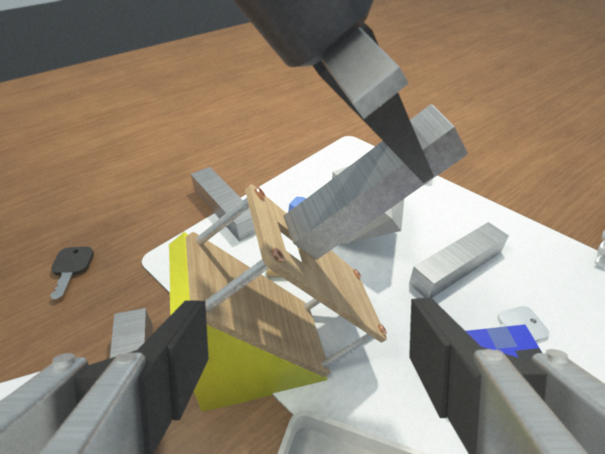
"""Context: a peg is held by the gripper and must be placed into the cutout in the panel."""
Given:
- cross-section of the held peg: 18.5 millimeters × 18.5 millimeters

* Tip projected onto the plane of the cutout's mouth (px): [291, 243]
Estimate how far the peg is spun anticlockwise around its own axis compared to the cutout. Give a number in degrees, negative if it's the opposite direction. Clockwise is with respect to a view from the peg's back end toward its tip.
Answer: 2.6
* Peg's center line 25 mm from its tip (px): [341, 207]
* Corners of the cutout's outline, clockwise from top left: [277, 221], [301, 240], [311, 268], [286, 250]
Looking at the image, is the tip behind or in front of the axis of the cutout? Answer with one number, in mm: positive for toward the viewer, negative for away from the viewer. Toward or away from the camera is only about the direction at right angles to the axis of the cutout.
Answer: 1.8
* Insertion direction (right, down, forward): [-0.78, 0.57, 0.27]
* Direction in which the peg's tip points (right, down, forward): [-0.78, 0.57, 0.27]
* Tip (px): [299, 238]
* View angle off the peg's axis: 73.2°
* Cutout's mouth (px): [294, 245]
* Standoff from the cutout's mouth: 4.4 mm
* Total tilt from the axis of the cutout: 0.0°
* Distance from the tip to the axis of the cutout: 2.1 mm
